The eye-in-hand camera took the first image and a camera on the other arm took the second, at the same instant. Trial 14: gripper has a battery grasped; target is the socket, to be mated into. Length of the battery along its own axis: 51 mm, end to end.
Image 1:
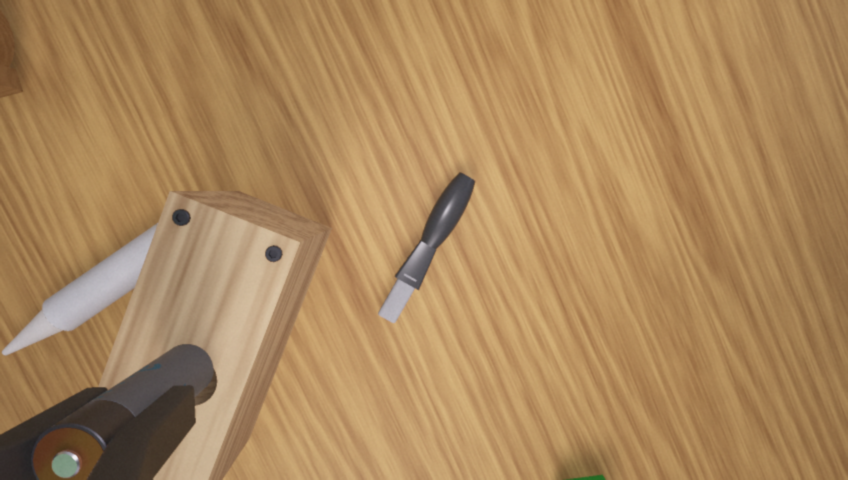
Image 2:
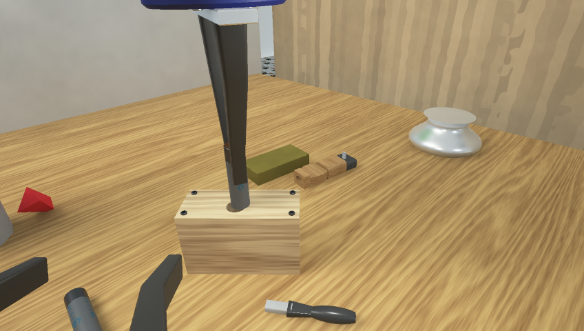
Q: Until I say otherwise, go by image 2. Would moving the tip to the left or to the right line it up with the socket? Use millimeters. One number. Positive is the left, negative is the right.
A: 4
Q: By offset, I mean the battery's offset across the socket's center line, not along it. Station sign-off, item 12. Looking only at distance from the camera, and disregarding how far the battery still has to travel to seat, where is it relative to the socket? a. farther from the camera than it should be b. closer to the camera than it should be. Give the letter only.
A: a
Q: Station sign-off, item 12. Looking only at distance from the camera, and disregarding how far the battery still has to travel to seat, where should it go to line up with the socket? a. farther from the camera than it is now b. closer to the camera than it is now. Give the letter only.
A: b
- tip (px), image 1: (188, 368)
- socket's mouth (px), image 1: (190, 380)
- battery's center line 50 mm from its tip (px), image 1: (69, 462)
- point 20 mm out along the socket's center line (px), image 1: (155, 410)
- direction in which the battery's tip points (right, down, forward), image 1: [-0.03, -0.09, 1.00]
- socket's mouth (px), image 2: (236, 206)
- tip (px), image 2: (240, 204)
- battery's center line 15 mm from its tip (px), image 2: (238, 187)
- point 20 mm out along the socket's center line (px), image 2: (233, 183)
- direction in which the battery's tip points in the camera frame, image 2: [0.02, 0.88, 0.48]
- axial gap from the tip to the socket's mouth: 1 mm
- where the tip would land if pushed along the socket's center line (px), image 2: (240, 205)
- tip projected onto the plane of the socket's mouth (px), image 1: (189, 367)
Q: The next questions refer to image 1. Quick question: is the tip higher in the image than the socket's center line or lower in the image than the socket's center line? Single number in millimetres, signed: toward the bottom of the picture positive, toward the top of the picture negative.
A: -4
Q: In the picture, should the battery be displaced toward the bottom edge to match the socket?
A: Yes
